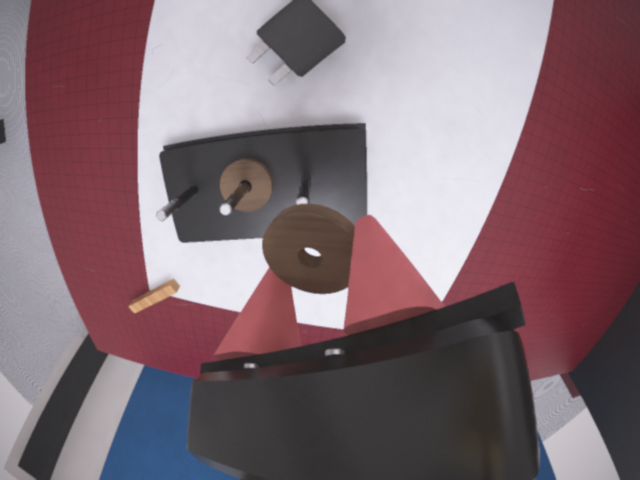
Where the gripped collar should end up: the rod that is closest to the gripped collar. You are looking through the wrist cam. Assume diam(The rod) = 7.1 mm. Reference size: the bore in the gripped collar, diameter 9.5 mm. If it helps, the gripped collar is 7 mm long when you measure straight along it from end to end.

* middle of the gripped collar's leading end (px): (315, 246)
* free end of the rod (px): (302, 204)
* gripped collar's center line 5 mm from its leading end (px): (311, 254)
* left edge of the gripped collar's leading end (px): (269, 235)
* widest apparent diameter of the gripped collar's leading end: 98 px
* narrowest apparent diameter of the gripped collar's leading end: 74 px
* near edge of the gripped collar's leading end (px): (317, 203)
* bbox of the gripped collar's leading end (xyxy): [269, 203, 363, 281]
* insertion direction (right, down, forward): [0.00, -0.43, 0.90]
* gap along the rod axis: 4.58 cm
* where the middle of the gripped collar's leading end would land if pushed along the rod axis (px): (315, 206)
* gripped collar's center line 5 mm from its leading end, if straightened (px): (314, 252)

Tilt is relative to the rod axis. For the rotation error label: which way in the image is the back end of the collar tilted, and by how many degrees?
Left, 13°

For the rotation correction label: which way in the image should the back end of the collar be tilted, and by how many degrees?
Right, 13°

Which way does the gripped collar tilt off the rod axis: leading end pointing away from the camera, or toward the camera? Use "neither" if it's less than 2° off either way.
toward

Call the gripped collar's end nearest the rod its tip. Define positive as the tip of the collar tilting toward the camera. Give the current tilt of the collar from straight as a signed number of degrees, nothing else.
13

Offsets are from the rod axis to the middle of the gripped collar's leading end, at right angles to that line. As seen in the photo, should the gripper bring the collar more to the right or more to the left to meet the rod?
It should bring it more to the left.
